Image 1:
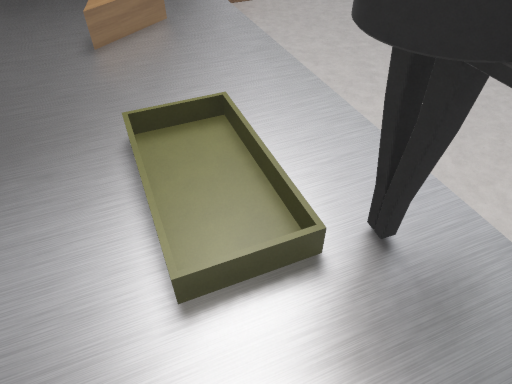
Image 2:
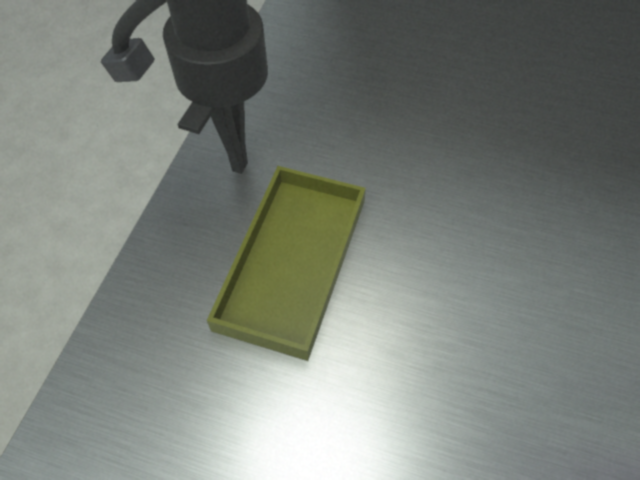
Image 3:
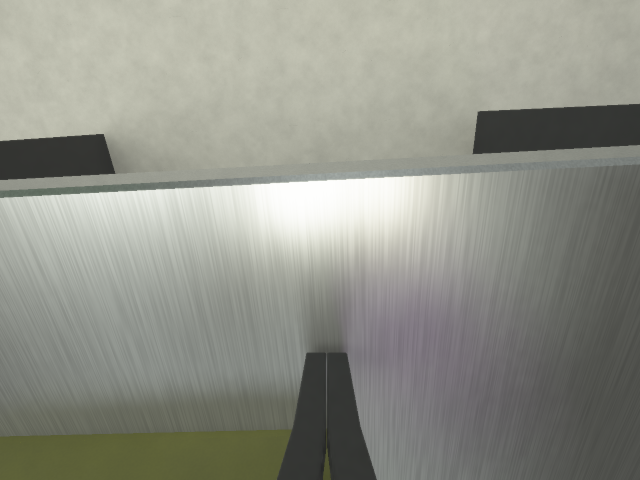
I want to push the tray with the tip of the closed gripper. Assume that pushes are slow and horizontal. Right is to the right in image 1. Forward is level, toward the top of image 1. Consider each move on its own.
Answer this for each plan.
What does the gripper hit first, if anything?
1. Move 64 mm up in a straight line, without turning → Nothing
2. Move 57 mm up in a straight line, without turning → Nothing
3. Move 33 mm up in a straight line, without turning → Nothing
